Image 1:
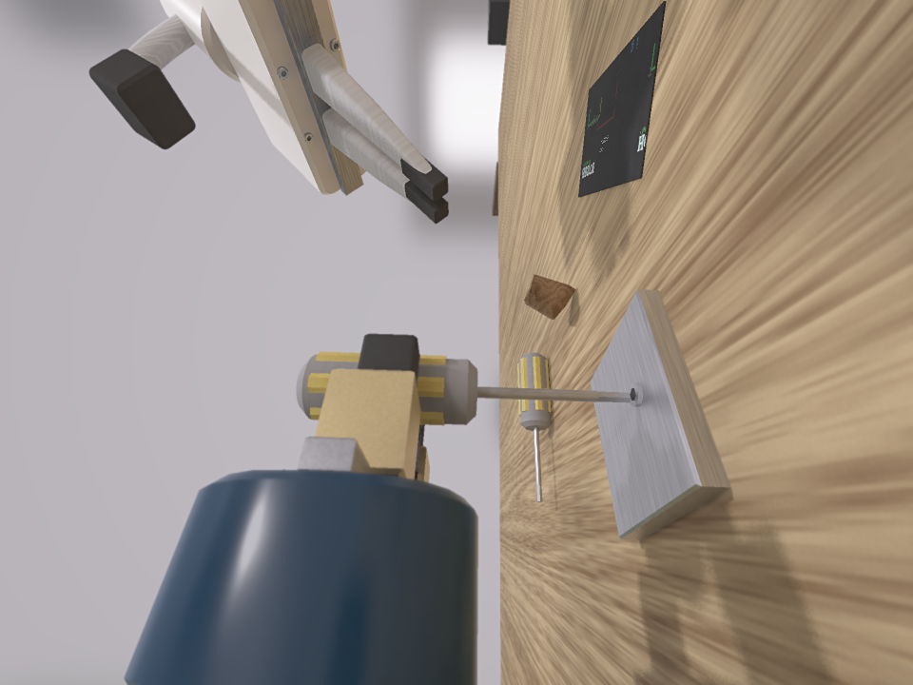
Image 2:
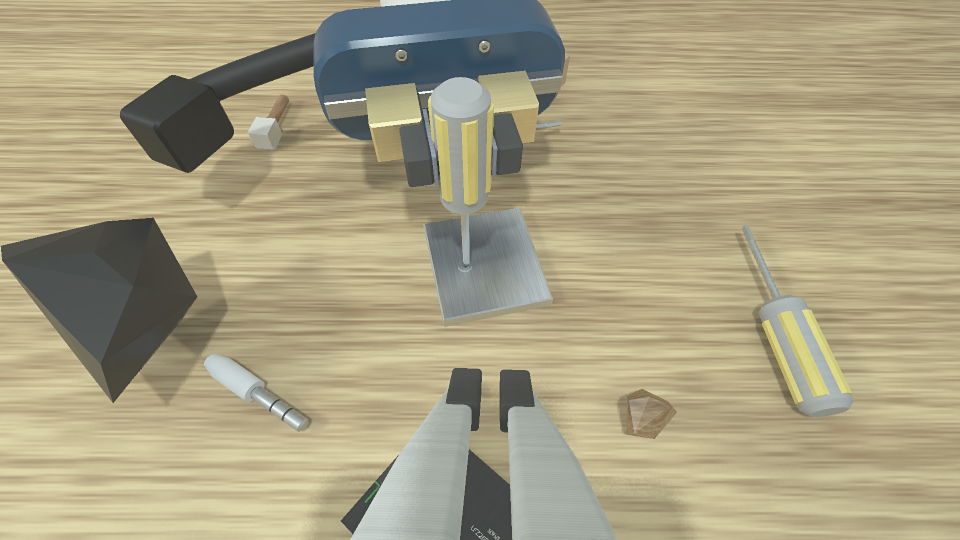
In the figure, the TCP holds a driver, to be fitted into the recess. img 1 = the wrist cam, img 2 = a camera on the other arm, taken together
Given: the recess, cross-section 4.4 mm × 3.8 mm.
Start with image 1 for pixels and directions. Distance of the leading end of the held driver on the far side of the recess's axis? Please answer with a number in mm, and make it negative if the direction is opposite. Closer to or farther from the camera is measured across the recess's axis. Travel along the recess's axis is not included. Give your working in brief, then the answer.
Image 1: leading end at [628, 397], recess at [633, 394]
Image 2: leading end at [466, 262], recess at [464, 264]
Let g be the gap along the axis, d the offset away from image 1's camera, and s the offset downward in image 1
s ≈ 1.0 mm
In image 1 it looks 1.2 mm out along the axis: 0.92 g + 0.38 d = 1.2
In image 2 it looks 0.8 mm across the axis (right is positive): 0.94 d + 0.35 s = 0.8
Solving: g = 1.1 mm, d = 0.5 mm
=> 0.5

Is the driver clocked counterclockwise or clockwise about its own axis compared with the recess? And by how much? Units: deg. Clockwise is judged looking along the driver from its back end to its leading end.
Unclear from this view: probably between 16° clockwise and 18° counterclockwise. A closer look or another angle would help.

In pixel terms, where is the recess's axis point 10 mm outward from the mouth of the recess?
[601, 393]

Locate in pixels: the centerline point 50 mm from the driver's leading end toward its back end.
[470, 392]

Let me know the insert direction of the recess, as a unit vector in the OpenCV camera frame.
[1.00, 0.03, -0.02]

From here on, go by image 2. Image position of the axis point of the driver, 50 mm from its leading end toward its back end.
[464, 197]

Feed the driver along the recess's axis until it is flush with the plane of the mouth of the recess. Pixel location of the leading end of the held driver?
[466, 263]

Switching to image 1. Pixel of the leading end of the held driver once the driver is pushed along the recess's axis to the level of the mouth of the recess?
[632, 397]

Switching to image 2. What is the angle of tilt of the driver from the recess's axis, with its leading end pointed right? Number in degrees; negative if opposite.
0
